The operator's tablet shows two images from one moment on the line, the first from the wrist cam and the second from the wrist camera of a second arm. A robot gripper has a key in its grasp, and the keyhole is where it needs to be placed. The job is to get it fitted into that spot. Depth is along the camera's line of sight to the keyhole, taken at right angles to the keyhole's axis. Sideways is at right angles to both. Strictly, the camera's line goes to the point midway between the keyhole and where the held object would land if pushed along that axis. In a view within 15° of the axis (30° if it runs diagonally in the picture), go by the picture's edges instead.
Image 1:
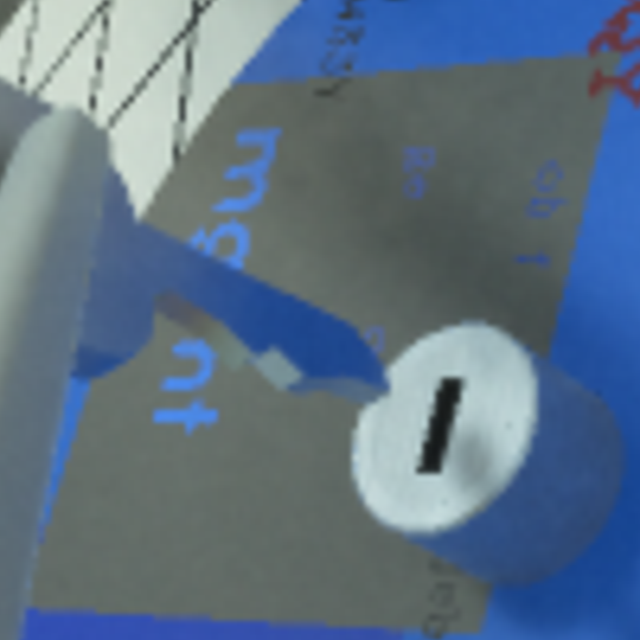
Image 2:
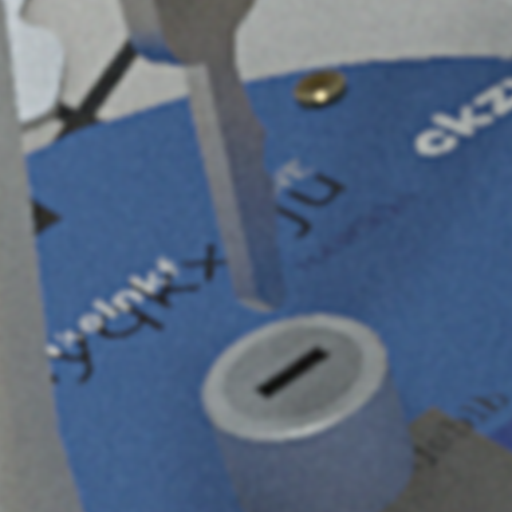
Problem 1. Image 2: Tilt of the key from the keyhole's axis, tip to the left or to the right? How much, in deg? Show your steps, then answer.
Tip at [271, 303]
20 mm back along its center line: [228, 113]
If it were straight, that would be at [212, 123]
The difference has a component of 18.3 px to the right
At about 11.54 px/mm, that's 18.3 / 11.54 = 1.6 mm
Its tail end leans asin(1.6 / 20) = 5° that way, so its tip points to the left
So: Left, 5 deg
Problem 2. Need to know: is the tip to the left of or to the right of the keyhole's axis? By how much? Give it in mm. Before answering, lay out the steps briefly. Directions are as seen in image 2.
Tip at [271, 303], keyhole at [292, 372]
Gap along the axis ≈ 8.3 mm
Pushed straight in, it lands at [293, 372]
Its miss has a component of 0.6 px to the right
Scale that way ≈ 10.58 px/mm
Offset = 0.6 / 10.58 = 0.1 mm
So: Right, 0.1 mm
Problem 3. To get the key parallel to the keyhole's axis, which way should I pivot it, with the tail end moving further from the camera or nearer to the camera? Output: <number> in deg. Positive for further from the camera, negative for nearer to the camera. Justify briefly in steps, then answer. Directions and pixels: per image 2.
If it were straight, the key would be seen about 55° from end-on
It's seen about 58° from end-on
Its tail end leans 58 - 55 = 3° further from the camera, so its tip points nearer to the camera
So: -3
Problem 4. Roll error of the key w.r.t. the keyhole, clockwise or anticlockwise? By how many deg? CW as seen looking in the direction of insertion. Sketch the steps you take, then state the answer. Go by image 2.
Across its tip, its midline runs from [260, 302] to [282, 304]
Matched to the keyhole, that would run from [263, 299] to [278, 308]
So it's rolled about 29° anticlockwise
So: Anticlockwise, 29 deg
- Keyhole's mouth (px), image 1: [440, 426]
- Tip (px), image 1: [376, 386]
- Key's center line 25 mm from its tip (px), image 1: [150, 280]
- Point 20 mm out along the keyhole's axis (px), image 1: [279, 325]
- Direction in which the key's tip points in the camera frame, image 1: [0.50, 0.31, 0.81]
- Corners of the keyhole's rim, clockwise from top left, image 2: [252, 390], [316, 345], [332, 355], [268, 400]
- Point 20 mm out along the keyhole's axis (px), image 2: [237, 201]
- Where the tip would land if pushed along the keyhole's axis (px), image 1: [440, 426]
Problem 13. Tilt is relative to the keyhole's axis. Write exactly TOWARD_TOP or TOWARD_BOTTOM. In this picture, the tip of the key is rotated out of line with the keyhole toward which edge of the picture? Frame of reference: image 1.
TOWARD_TOP
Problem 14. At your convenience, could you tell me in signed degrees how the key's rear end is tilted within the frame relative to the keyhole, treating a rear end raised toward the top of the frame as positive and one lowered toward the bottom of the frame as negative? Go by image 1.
-5°
